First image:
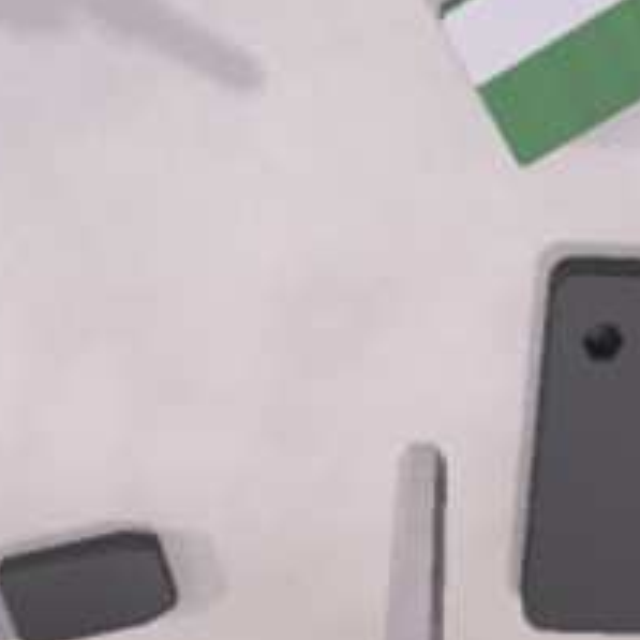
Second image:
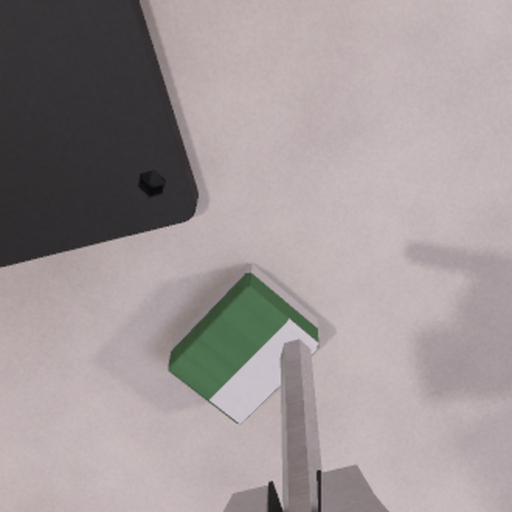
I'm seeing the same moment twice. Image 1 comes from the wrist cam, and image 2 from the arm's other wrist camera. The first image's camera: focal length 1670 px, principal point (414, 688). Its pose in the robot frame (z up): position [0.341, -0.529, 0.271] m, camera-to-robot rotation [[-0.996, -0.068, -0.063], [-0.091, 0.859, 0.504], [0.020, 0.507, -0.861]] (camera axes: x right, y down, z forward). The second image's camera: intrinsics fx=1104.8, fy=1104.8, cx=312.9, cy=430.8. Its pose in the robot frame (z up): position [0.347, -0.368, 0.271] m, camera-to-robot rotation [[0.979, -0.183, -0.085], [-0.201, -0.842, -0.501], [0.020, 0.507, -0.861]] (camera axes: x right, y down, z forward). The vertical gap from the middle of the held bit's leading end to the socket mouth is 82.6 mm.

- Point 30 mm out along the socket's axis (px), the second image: (136, 227)
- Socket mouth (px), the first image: (603, 342)
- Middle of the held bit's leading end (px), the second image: (295, 352)
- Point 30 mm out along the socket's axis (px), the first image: (627, 410)
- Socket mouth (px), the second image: (151, 184)
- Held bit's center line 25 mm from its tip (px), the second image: (298, 406)
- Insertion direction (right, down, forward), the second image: [-0.02, -0.51, 0.86]
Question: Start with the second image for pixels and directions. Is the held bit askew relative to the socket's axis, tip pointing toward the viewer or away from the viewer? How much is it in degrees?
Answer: Away, 6°
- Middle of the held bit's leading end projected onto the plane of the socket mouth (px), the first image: (409, 255)
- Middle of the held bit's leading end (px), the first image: (422, 460)
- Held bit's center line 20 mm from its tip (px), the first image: (418, 551)
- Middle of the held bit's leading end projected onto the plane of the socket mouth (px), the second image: (293, 201)
